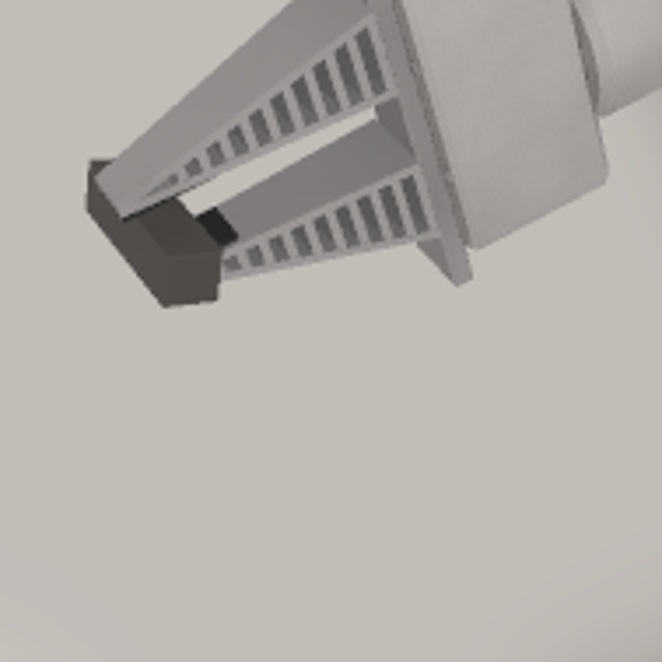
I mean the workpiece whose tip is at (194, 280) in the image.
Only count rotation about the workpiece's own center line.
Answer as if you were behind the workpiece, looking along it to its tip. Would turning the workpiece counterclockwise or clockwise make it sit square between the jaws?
clockwise
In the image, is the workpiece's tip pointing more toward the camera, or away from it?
toward
